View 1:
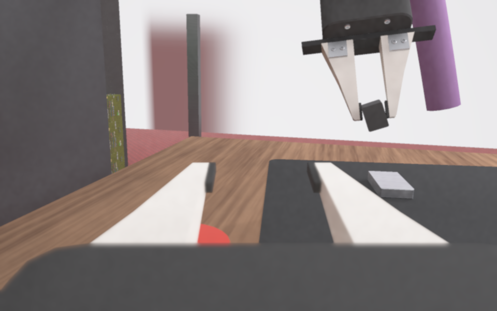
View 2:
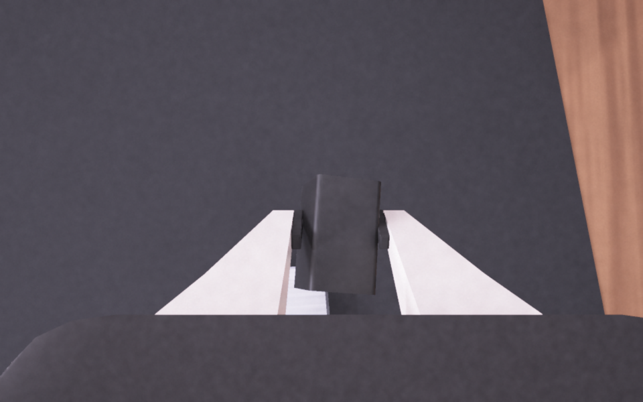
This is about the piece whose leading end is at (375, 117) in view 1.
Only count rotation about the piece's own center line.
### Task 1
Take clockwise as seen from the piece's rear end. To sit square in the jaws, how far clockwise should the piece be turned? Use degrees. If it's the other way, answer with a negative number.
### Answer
-14
